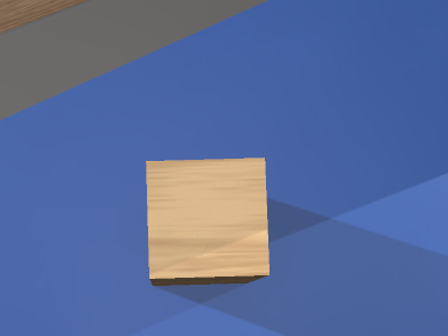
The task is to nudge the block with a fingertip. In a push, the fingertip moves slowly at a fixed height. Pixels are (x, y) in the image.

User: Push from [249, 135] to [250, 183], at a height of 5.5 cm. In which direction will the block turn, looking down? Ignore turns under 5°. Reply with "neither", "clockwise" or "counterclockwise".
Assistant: clockwise
